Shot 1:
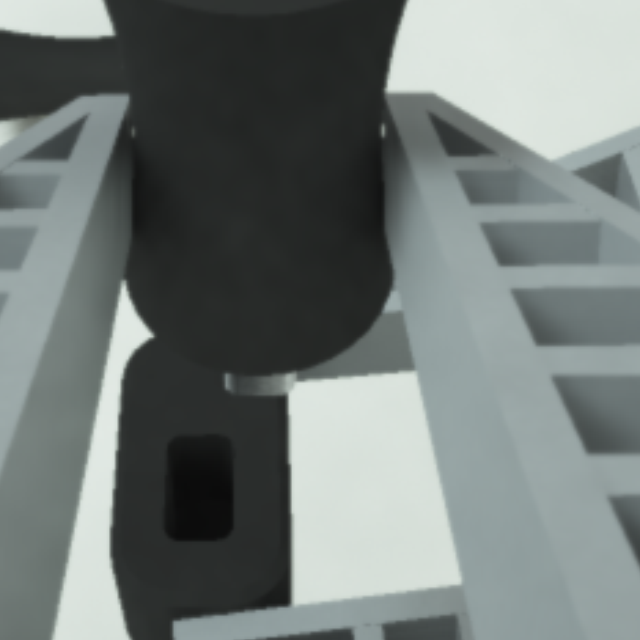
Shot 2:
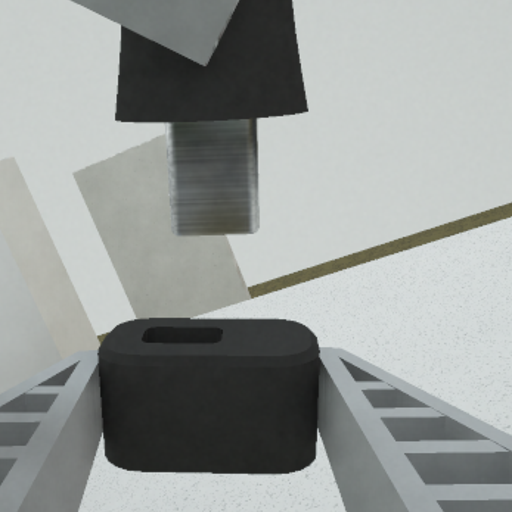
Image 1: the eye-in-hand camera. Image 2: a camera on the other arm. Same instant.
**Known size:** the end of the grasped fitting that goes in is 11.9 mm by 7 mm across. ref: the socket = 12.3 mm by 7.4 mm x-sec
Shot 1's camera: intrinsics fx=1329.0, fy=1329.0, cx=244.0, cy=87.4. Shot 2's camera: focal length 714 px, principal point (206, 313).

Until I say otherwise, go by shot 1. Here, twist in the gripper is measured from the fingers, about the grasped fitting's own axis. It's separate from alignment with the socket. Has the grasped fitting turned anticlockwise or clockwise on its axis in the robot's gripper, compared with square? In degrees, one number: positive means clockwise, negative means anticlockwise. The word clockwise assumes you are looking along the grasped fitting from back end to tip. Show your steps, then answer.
Across its tip, its midline runs from (226, 345) to (292, 345)
Square in the fingers, that would run from (226, 345) to (292, 345)
So it's rolled about 0°
Final answer: 0
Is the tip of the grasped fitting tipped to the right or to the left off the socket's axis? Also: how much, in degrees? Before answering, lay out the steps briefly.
Tip at (259, 345)
30 mm back along its center line: (257, 154)
If it were straight, that would be at (252, 147)
The difference has a component of 4.1 px to the right
At about 11.85 px/mm, that's 4.1 / 11.85 = 0.3 mm
Its back end leans asin(0.3 / 30) = 1° that way, so its tip points to the left
Final answer: 1 deg left
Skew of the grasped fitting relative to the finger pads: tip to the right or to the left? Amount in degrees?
0 deg
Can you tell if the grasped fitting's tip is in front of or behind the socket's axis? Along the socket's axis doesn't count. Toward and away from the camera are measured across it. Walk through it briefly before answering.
Shot 1: tip at (259, 345), socket at (199, 486)
Shot 2: tip at (216, 229), socket at (182, 334)
Let g be the gap along the axis, d the offset away from shot 1's camera, and s the offset to the right in shot 1
s ≈ 7.3 mm
In shot 1 it looks 12.7 mm out along the axis: 0.47 g + 0.88 d - 0.05 s = 12.7
In shot 2 it looks 14.3 mm out along the axis: 0.94 g - 0.01 d - 0.34 s = 14.3
Solving: g = 17.9 mm, d = 5.3 mm
Final answer: behind
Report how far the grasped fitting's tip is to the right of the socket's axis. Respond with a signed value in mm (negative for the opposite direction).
7.3
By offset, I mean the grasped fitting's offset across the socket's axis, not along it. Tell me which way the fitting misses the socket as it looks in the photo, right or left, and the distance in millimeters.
Right, 7.3 millimeters
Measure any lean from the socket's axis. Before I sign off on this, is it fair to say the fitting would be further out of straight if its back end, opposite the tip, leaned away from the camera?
No
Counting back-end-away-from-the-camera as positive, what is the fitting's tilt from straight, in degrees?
-2 degrees
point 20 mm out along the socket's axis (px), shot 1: (188, 386)
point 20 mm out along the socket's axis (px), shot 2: (178, 206)
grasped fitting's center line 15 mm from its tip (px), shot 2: (211, 117)
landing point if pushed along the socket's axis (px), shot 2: (218, 351)
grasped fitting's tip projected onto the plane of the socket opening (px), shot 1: (262, 436)
